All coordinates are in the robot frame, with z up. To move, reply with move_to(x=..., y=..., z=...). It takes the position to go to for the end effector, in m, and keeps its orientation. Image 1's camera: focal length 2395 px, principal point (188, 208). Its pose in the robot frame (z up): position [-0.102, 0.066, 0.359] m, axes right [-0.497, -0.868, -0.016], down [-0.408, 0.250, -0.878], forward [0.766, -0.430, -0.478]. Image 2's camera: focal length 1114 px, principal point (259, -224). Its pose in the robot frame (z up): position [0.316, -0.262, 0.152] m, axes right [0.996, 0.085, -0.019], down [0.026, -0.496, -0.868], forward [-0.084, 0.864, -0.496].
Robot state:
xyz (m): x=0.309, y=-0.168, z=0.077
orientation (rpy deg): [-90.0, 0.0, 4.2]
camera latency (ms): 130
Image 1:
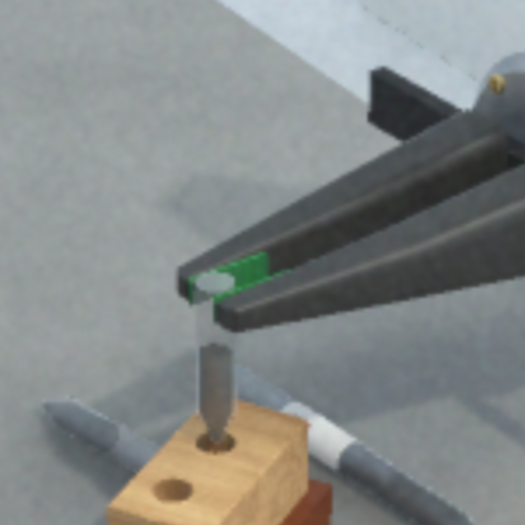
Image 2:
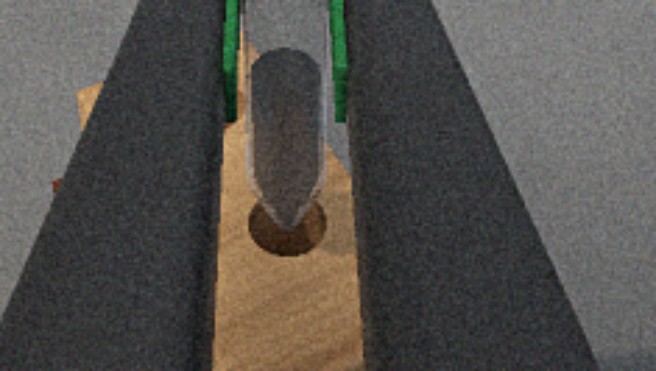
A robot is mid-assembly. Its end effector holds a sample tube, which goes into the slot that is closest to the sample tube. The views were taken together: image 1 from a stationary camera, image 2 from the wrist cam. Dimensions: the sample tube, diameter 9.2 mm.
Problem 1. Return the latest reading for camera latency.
130 ms

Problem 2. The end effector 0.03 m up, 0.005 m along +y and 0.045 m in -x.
move_to(x=0.264, y=-0.163, z=0.107)
